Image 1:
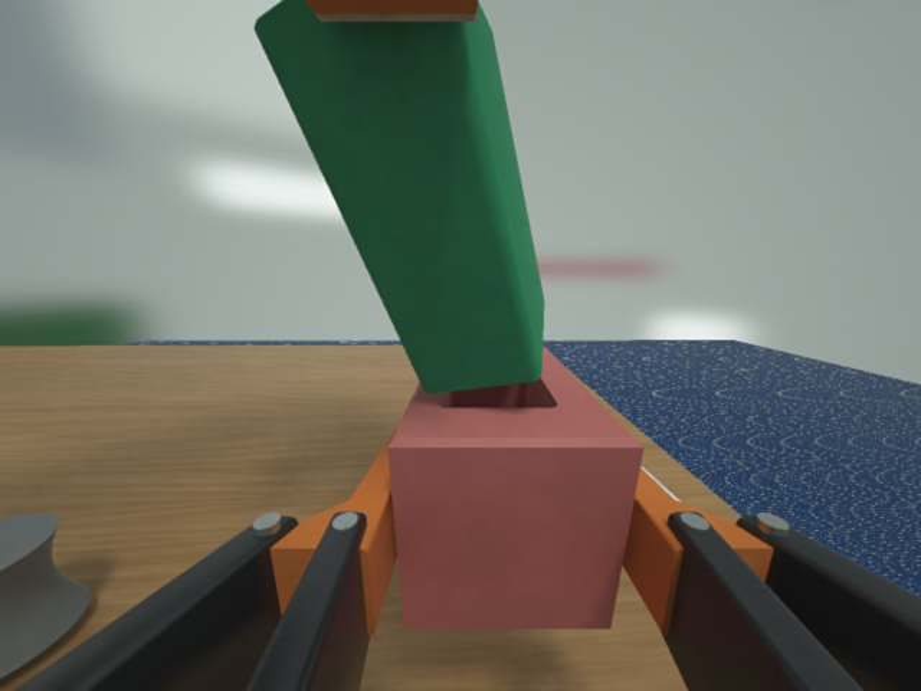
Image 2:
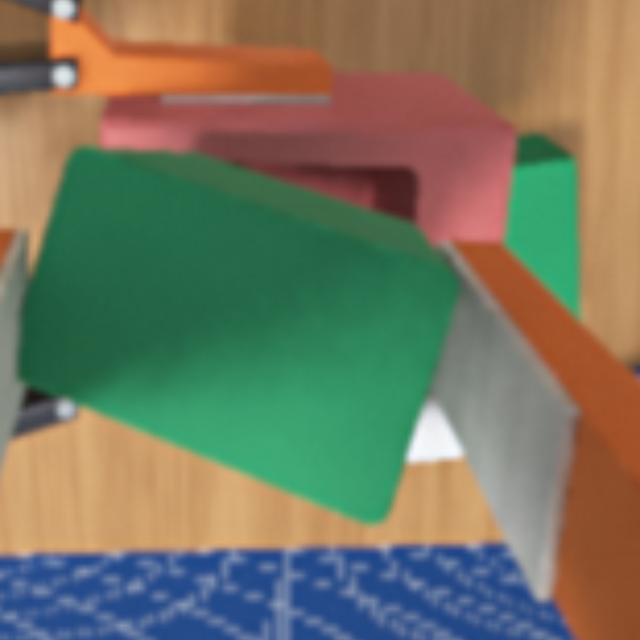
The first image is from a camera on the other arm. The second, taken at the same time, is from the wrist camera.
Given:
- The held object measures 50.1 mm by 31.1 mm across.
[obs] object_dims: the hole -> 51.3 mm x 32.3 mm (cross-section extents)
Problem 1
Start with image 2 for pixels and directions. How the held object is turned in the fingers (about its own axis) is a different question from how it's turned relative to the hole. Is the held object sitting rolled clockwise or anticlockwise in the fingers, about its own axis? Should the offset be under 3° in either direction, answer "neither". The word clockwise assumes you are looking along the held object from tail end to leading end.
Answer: Clockwise
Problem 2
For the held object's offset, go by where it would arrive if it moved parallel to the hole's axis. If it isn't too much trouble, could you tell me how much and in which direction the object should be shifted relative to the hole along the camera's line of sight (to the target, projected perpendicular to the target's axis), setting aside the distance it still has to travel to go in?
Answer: 1.9 mm away from the camera
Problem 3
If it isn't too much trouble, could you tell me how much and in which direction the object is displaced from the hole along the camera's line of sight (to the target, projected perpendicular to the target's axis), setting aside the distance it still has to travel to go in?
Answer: 1.9 mm toward the camera
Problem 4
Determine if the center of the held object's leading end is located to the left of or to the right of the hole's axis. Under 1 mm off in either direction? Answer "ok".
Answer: Left
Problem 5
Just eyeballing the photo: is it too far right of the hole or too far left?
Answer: It's too far left.
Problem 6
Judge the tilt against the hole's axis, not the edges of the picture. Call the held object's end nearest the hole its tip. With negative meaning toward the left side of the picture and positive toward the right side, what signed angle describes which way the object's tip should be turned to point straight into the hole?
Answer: -7°
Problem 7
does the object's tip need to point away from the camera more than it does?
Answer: no
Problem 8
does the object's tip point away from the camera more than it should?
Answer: yes
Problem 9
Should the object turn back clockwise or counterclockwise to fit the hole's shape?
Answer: counterclockwise
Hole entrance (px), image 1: (492, 376)
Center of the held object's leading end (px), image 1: (493, 340)
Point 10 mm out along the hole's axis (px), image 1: (492, 347)
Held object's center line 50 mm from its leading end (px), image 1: (437, 154)
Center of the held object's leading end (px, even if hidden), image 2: (278, 261)
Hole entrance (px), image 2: (294, 236)
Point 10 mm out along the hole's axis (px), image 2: (301, 255)
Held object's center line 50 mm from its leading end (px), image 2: (243, 299)
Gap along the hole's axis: 0.0135 m
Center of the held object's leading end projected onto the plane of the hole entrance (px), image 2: (270, 235)
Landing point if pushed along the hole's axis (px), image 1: (492, 381)
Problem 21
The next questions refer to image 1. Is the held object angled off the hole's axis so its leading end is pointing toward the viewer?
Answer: No
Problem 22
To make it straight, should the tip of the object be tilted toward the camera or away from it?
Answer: The tip should be tilted 15° toward the camera.
